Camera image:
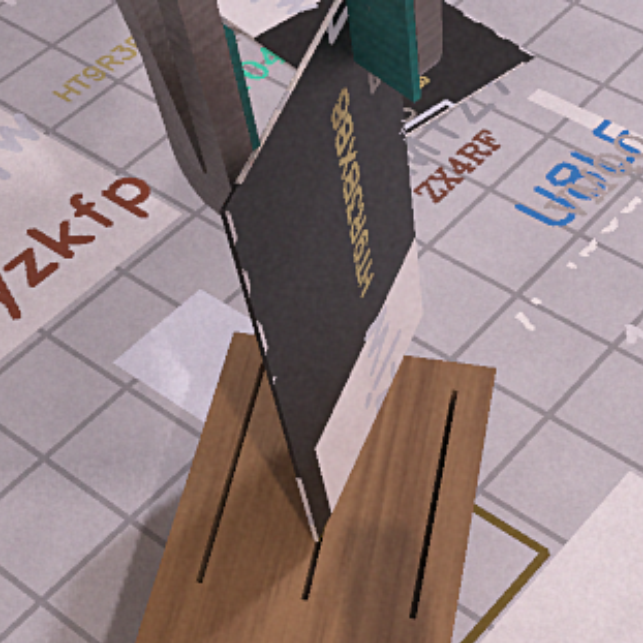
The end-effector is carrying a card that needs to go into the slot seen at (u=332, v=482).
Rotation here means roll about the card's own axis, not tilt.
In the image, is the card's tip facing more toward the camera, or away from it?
Away
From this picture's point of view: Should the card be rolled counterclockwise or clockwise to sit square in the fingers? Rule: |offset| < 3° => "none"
Clockwise
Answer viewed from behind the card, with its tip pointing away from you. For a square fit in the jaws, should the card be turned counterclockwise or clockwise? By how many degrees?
Clockwise, 27°
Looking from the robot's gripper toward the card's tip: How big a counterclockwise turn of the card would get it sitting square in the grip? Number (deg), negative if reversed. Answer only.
-27
